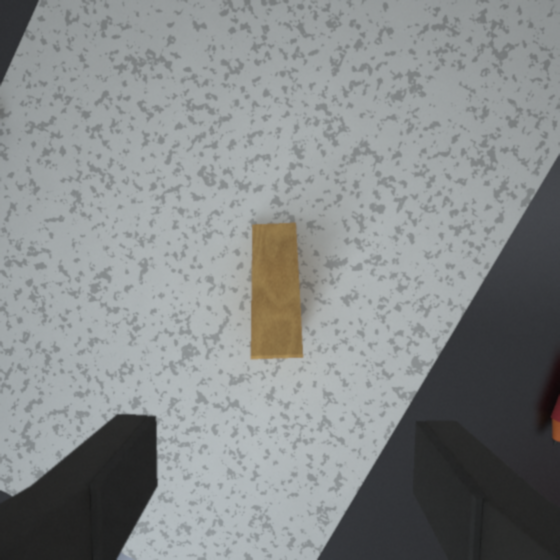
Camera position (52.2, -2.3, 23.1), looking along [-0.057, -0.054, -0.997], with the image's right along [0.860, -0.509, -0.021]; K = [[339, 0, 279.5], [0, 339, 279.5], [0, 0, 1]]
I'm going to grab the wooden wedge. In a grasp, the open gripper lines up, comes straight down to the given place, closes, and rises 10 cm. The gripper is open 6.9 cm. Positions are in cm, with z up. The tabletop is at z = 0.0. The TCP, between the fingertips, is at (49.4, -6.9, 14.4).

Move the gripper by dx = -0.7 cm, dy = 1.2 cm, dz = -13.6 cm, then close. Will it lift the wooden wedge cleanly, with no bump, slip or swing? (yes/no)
yes

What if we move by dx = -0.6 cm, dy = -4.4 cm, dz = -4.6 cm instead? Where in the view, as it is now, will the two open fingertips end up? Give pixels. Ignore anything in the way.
(243, 482) and (411, 486)

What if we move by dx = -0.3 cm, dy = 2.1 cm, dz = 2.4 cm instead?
(42, 440) and (393, 448)

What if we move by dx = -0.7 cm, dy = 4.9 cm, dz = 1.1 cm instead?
(3, 317) and (301, 321)
